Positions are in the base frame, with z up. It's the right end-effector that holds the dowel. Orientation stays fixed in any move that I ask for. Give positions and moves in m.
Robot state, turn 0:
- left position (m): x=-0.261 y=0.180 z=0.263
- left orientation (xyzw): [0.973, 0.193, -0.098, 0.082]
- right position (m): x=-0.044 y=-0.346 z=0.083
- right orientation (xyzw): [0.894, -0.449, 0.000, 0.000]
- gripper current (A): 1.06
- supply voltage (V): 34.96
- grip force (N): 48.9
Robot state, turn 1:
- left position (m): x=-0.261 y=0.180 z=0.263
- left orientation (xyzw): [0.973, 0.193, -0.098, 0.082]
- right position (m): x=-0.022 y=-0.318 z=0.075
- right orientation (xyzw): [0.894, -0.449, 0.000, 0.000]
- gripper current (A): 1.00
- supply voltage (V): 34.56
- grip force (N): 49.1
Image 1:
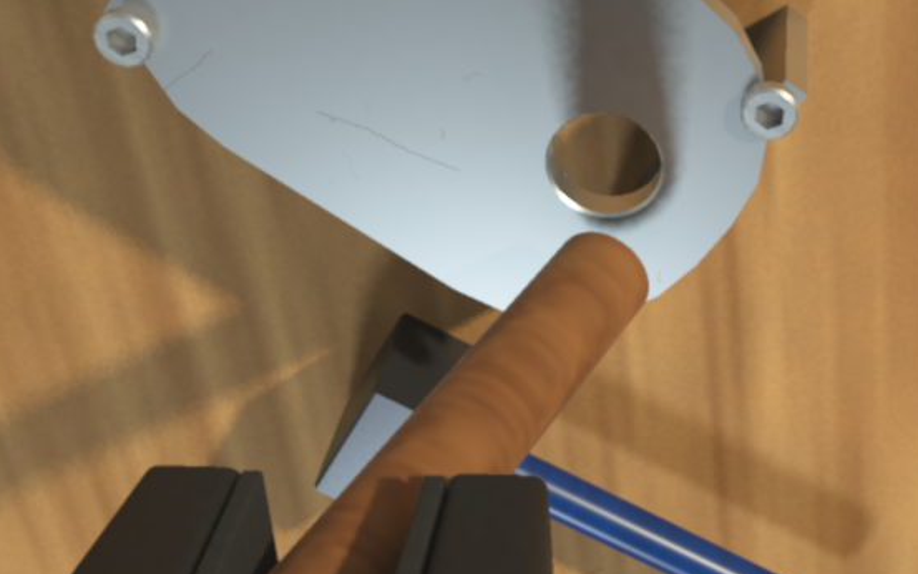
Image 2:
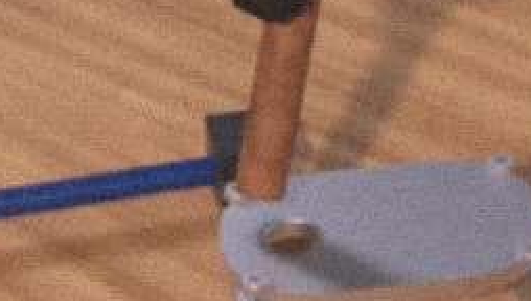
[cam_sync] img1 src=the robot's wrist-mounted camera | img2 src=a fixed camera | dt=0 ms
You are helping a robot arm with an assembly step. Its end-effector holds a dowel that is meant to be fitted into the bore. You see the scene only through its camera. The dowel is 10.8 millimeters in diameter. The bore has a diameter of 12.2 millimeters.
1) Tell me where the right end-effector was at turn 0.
x=-0.044 y=-0.346 z=0.083
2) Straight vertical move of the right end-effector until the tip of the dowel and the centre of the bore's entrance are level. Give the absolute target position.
x=-0.022 y=-0.318 z=0.068
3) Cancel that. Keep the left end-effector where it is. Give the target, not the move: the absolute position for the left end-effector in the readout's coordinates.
x=-0.261 y=0.180 z=0.263
